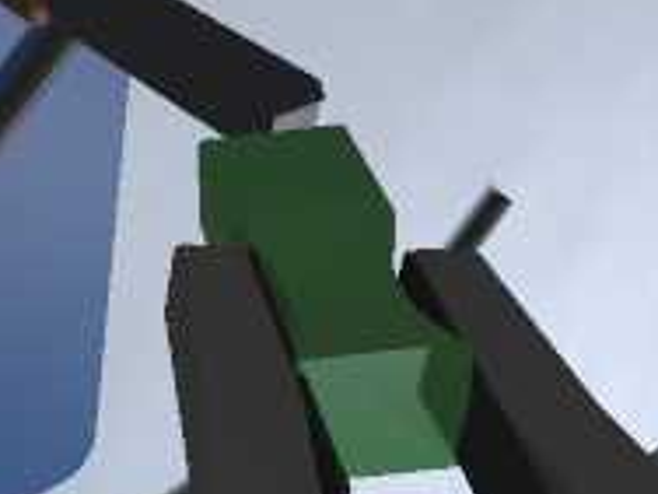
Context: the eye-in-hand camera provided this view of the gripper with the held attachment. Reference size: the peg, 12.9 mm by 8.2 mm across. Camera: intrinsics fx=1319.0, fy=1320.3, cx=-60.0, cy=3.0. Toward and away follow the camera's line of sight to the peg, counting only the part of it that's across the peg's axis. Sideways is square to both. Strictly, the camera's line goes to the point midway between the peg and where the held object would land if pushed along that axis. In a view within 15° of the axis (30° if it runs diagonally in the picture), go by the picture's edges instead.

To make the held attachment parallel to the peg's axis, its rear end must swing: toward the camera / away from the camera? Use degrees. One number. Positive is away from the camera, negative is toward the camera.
28
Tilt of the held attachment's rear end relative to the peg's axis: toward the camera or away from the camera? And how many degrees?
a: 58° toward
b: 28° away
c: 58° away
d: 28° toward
d
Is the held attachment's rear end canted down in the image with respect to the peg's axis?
Yes
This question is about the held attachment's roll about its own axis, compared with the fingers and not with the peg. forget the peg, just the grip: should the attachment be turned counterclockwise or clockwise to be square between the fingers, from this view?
clockwise
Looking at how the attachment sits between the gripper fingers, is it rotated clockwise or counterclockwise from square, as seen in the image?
Counterclockwise
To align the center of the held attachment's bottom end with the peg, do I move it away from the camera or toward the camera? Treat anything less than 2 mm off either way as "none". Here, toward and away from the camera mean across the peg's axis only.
Away
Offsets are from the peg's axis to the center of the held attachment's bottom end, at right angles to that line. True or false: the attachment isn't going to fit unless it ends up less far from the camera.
False
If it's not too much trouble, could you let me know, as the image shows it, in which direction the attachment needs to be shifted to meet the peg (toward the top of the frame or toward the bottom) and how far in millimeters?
Toward the top of the frame, 7.5 mm
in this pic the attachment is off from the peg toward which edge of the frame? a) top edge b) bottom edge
b
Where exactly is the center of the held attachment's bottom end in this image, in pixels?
[271, 177]
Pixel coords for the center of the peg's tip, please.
[295, 122]
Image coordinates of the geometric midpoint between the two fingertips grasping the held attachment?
[321, 285]
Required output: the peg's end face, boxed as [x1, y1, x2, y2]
[262, 91, 327, 154]
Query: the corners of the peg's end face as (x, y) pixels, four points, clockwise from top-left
[270, 113], [327, 91], [319, 131], [262, 154]
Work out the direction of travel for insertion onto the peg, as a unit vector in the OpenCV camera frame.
[-0.56, -0.40, 0.73]
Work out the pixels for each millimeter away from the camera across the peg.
4.0
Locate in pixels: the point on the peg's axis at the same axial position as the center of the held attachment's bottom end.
[341, 150]
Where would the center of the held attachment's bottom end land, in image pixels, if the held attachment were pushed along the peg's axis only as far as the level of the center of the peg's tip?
[226, 147]
